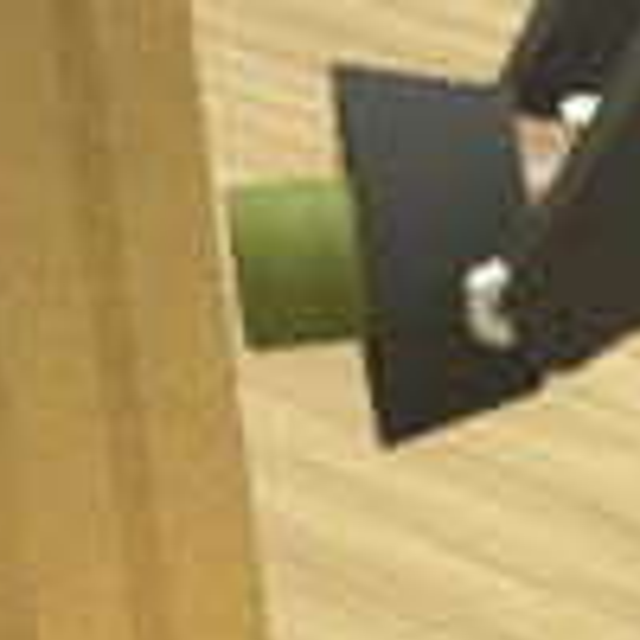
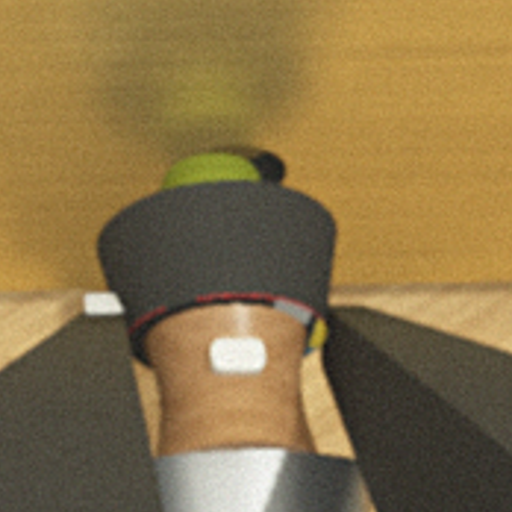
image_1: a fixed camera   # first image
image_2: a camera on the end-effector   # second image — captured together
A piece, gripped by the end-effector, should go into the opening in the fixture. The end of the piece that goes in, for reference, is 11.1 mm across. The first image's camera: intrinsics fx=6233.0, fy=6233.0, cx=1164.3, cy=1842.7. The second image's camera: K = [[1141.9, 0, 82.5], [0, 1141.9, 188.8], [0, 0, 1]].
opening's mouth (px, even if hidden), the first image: [203, 301]
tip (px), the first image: [236, 270]
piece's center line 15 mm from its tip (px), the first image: [455, 247]
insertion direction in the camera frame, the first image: [-0.98, 0.14, -0.15]
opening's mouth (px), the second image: [232, 176]
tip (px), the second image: [209, 179]
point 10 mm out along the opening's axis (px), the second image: [239, 252]
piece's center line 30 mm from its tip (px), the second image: [234, 437]
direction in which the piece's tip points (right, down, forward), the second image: [-0.02, -0.85, 0.53]
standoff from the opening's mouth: 2 mm
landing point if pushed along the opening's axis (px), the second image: [208, 162]
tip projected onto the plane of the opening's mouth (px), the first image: [201, 273]
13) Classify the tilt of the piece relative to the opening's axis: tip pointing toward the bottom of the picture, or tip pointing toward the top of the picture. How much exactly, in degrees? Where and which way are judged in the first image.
0°
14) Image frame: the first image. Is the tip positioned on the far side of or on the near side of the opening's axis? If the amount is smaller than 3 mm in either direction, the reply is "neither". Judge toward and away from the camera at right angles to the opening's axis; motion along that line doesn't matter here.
near side
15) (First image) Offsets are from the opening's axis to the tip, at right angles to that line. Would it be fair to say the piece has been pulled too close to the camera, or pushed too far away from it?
pulled
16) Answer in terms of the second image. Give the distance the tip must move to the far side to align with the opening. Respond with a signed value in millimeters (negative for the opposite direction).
3
